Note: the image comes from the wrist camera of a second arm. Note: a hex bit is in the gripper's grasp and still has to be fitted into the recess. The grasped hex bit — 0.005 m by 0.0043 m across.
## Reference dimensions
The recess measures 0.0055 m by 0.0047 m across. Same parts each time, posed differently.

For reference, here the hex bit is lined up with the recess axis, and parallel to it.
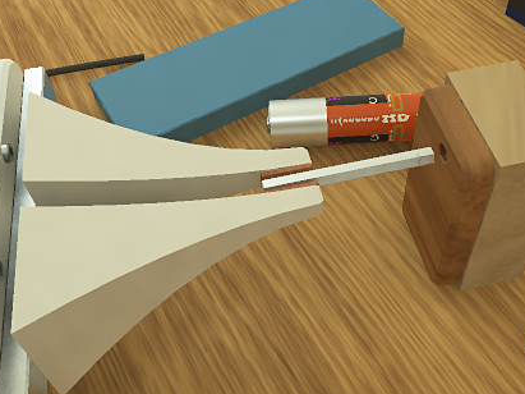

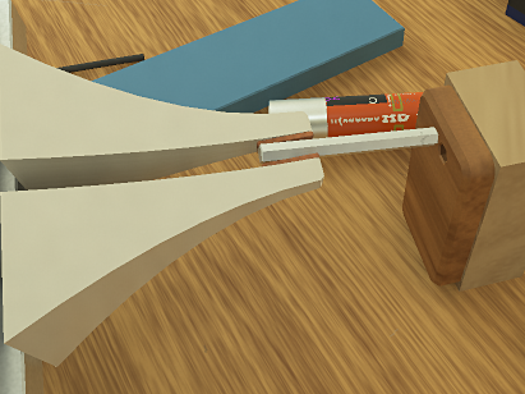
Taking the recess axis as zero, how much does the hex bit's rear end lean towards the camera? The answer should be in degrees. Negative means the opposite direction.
7
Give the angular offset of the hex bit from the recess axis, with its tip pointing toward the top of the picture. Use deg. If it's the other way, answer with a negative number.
-5
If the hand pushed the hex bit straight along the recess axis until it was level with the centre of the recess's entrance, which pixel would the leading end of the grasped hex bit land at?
x=446, y=134

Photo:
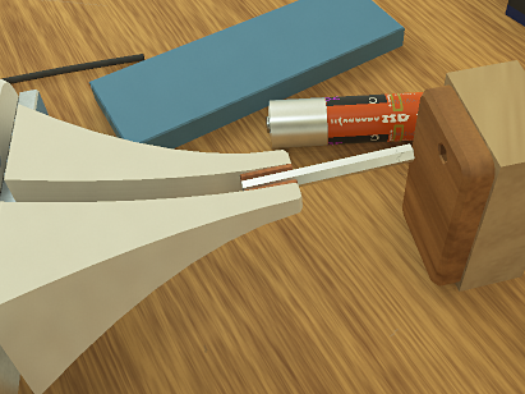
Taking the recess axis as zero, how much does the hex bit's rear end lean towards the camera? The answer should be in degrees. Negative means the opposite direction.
-2
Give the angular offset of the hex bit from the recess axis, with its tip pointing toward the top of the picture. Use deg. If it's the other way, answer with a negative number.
1
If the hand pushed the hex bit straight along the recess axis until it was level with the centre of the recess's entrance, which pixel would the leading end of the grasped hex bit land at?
x=439, y=146

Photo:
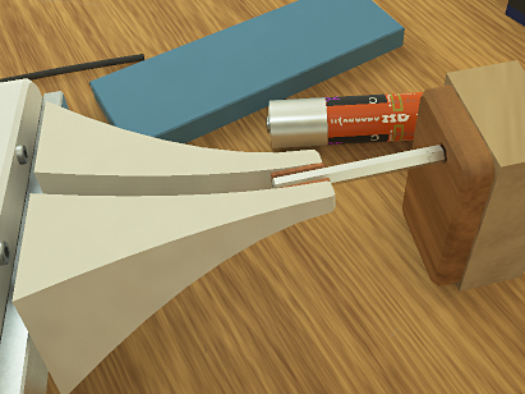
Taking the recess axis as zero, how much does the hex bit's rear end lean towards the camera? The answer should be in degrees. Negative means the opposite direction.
3
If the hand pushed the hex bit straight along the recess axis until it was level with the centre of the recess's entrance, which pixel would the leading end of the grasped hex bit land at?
x=442, y=153

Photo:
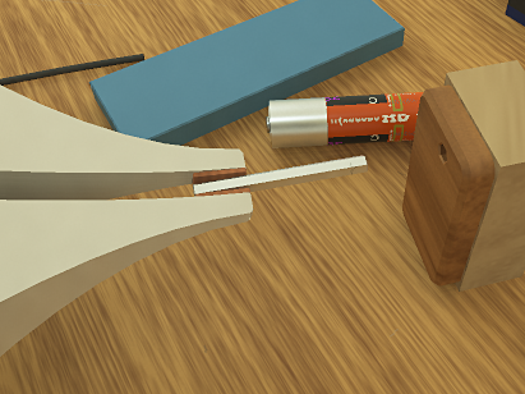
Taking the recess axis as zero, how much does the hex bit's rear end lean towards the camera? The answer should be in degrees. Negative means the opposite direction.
0
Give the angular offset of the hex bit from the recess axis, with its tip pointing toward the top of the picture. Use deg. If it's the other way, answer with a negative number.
-2
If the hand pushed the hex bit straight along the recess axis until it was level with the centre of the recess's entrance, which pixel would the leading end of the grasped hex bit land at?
x=436, y=149

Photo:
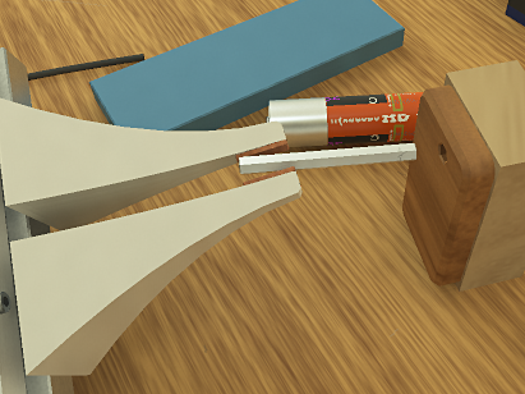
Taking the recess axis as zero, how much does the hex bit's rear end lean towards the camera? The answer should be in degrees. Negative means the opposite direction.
-5
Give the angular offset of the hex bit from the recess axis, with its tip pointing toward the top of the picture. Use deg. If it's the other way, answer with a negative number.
-7
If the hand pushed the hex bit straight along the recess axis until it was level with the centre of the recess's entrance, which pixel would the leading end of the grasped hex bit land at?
x=443, y=145

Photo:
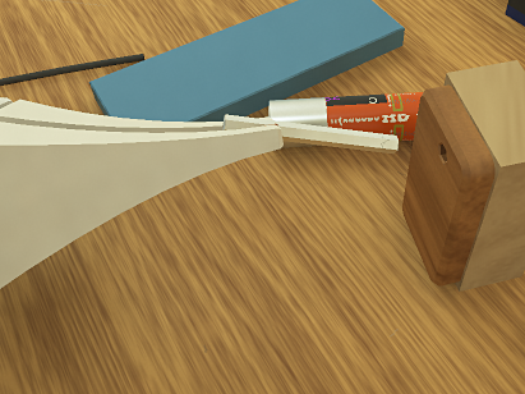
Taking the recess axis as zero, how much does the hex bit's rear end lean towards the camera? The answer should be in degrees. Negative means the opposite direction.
5
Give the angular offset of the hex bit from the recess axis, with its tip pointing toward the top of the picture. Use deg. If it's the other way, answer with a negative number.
-17
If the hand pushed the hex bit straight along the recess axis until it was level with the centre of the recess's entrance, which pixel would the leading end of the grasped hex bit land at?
x=437, y=136

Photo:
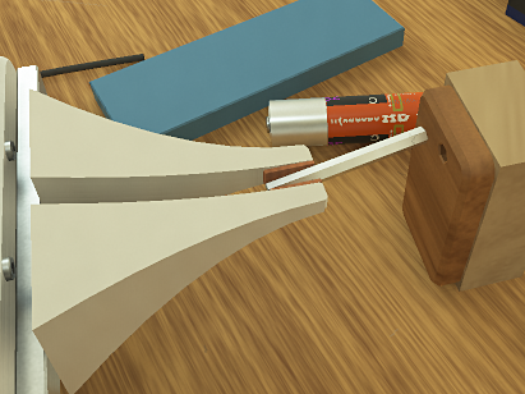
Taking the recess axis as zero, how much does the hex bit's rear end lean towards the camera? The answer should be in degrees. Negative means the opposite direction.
1
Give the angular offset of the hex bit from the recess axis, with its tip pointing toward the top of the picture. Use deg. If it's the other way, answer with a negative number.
9
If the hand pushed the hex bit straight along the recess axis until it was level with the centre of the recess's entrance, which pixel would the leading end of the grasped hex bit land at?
x=431, y=132
